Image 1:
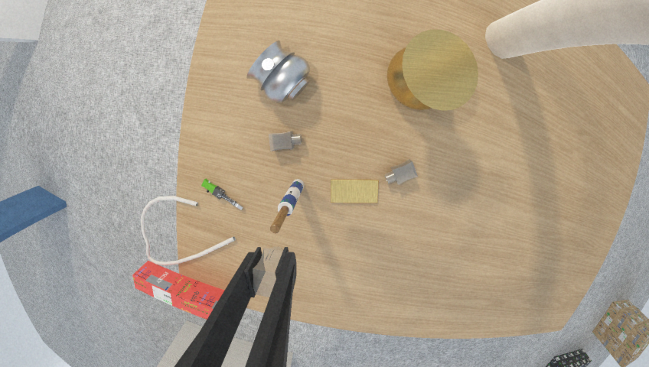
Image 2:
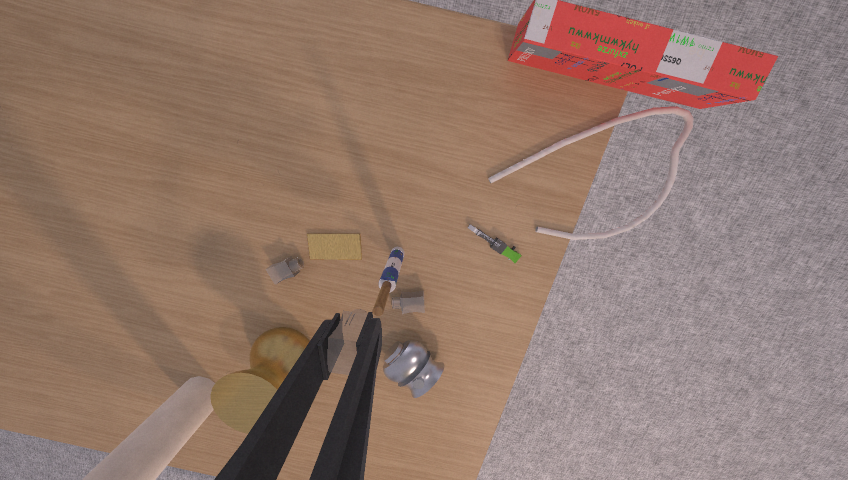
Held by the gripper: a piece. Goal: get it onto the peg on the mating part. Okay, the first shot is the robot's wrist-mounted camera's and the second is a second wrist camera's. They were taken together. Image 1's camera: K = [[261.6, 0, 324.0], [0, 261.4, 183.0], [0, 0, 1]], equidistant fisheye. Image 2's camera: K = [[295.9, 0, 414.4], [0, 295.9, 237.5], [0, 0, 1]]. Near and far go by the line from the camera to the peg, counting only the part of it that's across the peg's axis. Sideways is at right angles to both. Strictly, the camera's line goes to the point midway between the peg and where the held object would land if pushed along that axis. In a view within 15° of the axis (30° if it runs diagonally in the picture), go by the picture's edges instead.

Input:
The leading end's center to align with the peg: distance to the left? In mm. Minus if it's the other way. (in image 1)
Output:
9.6
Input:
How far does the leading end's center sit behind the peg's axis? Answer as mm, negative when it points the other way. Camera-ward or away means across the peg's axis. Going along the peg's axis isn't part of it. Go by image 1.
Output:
4.5
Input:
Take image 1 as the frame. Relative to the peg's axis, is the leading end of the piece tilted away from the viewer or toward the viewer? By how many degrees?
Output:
0.0°
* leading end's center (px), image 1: (277, 254)
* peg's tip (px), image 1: (274, 229)
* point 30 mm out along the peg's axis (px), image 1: (264, 249)
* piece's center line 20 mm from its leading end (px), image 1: (271, 270)
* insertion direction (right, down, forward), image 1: [0.05, -0.28, 0.96]
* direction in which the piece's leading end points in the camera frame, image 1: [0.05, -0.28, 0.96]
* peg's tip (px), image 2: (377, 311)
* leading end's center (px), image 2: (359, 318)
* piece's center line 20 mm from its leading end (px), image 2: (350, 338)
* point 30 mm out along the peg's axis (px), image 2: (368, 338)
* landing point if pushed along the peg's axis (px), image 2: (367, 300)
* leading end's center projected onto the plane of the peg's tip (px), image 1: (283, 239)
